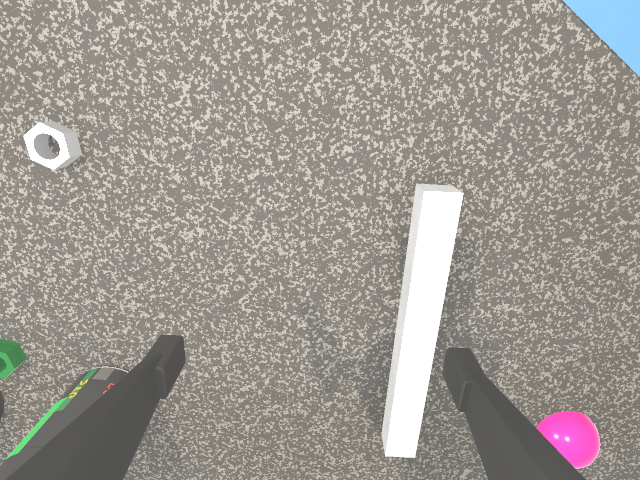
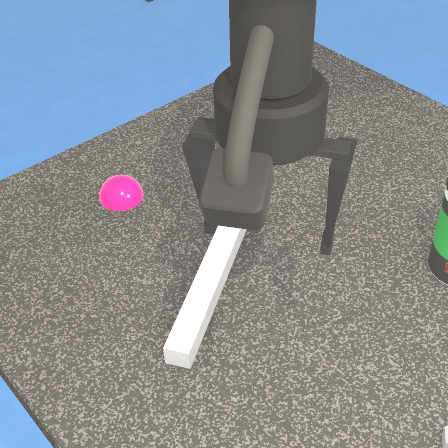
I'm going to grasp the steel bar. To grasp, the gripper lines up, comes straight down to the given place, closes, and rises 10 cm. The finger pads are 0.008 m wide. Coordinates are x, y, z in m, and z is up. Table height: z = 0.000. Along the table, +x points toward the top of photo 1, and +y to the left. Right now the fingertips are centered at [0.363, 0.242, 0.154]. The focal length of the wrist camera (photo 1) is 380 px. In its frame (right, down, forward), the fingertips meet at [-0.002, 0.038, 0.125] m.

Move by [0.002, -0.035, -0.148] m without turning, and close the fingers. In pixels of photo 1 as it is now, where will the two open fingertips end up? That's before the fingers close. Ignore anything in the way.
[309, 216] and [432, 222]

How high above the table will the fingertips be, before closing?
0.006 m

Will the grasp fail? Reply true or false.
true

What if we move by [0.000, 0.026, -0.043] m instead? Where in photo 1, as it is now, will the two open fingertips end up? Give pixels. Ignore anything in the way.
[161, 287] and [356, 296]

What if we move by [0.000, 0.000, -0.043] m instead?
[219, 289] and [415, 298]

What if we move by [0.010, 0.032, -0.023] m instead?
[118, 289] and [342, 299]

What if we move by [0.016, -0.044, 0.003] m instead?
[318, 312] and [596, 324]

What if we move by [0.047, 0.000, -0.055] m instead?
[217, 175] and [418, 184]

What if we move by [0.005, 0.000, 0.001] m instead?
[182, 336] and [446, 348]

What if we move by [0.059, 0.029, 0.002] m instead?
[49, 168] and [362, 182]

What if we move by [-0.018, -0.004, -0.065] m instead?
[242, 299] and [411, 307]
